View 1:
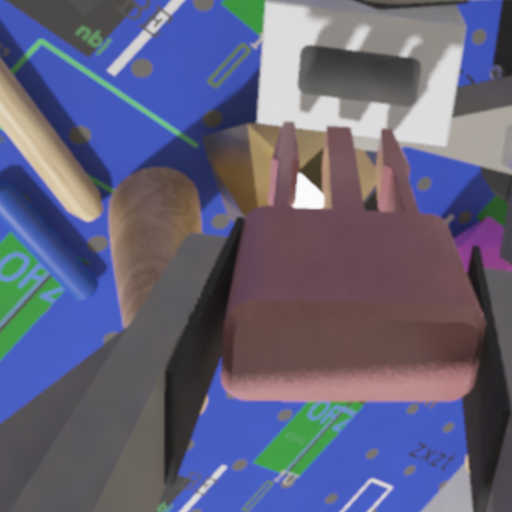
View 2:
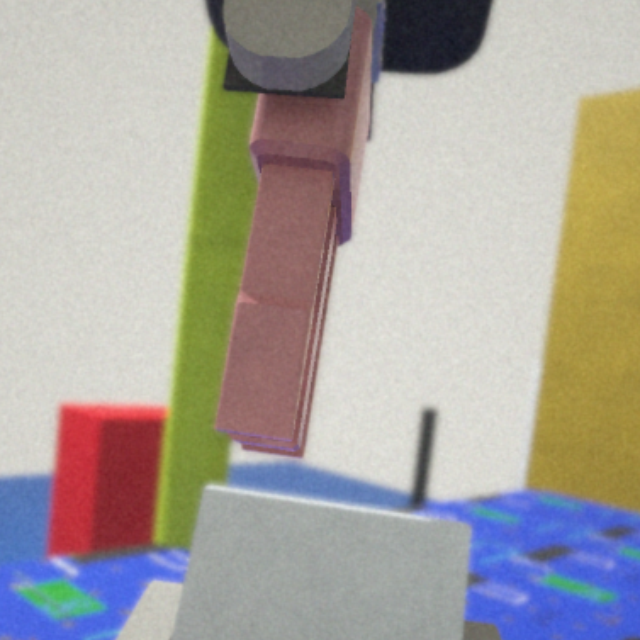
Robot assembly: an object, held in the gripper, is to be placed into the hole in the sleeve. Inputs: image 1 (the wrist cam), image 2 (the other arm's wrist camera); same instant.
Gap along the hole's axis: 8 mm
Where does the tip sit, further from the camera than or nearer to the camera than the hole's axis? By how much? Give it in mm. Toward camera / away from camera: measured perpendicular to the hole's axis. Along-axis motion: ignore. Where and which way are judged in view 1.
10 mm further
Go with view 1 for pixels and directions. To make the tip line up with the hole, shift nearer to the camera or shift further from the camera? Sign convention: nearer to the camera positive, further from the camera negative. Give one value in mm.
10
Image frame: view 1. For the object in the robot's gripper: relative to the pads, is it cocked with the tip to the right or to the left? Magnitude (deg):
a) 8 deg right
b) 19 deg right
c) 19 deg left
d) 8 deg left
d
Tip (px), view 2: (263, 445)
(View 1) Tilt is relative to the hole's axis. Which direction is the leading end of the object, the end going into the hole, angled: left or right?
left
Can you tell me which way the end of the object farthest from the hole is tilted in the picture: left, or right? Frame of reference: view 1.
Right
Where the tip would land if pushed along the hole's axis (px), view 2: (249, 523)
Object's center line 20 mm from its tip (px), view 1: (342, 211)
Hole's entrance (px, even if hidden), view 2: (338, 533)
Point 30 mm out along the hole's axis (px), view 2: (377, 271)
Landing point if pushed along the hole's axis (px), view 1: (341, 127)
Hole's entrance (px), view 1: (358, 76)
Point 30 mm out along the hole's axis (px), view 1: (342, 147)
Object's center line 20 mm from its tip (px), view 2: (293, 271)
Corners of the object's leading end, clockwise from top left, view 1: (282, 120), (392, 128), (386, 172), (279, 165)
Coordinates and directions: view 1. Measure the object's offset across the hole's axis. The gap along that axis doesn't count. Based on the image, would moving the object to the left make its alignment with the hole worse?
Yes
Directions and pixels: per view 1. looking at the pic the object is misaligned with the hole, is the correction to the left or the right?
to the right
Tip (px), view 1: (336, 147)
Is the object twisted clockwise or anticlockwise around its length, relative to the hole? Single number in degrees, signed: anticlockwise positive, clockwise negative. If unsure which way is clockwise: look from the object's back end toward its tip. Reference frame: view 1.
0
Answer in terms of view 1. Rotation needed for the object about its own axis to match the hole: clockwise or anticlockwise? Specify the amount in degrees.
0 deg
